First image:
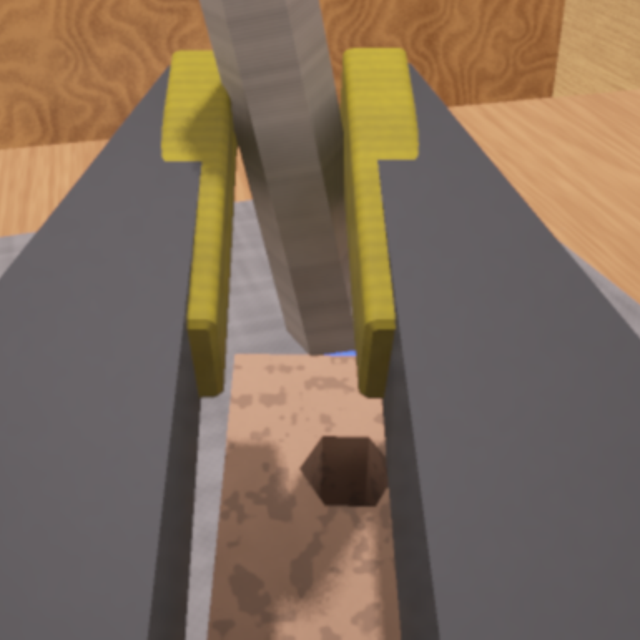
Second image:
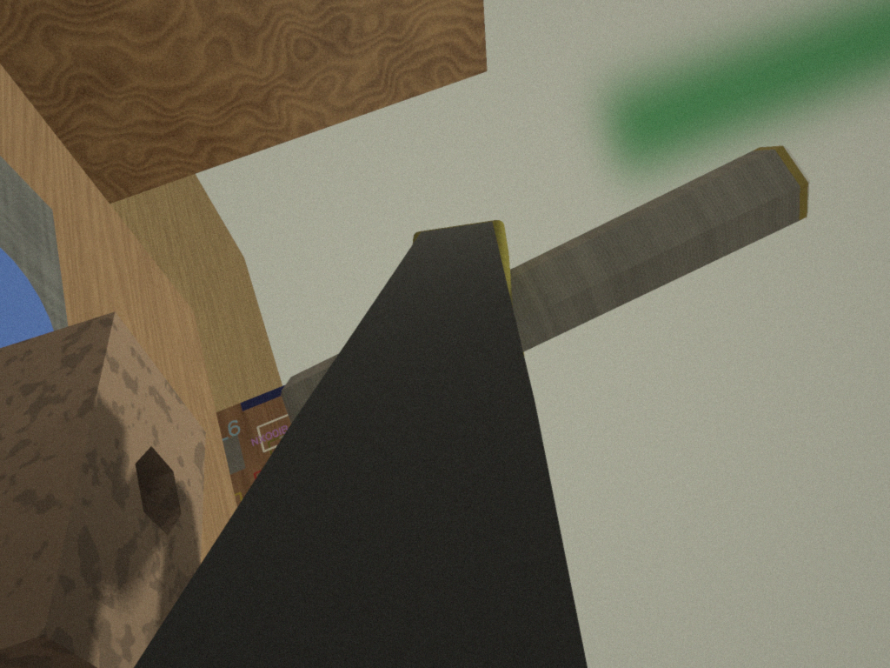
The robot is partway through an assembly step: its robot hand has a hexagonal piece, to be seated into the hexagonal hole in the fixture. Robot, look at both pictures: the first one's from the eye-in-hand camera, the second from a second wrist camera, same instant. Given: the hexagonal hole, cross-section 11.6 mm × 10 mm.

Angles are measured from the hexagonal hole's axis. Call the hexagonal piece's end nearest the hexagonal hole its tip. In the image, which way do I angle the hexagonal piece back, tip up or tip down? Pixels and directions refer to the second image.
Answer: Tip up
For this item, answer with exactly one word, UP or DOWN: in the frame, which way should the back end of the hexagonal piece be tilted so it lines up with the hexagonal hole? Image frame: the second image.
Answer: DOWN
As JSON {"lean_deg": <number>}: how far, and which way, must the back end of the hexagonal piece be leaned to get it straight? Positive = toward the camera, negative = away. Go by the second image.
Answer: {"lean_deg": -9}
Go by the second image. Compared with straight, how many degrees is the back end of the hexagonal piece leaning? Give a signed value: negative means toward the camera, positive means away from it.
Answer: -9°
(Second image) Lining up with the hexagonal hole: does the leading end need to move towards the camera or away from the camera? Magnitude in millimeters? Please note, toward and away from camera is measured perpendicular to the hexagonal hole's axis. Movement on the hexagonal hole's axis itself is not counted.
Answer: 0.4 mm towards
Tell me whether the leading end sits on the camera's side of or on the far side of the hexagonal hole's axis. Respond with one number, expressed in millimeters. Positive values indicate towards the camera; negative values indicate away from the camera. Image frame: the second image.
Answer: -0.4
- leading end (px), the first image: [333, 328]
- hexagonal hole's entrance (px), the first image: [347, 469]
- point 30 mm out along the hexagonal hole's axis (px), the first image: [357, 266]
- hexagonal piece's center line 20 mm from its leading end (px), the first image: [299, 176]
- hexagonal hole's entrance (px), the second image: [159, 489]
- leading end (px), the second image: [300, 414]
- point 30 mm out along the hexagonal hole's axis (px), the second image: [387, 413]
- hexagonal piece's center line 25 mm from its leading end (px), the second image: [476, 329]
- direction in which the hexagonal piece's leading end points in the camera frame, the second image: [-0.90, 0.43, 0.09]
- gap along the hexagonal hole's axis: 19.4 mm
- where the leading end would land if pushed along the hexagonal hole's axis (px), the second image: [153, 463]
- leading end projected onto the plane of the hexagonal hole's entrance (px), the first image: [329, 450]
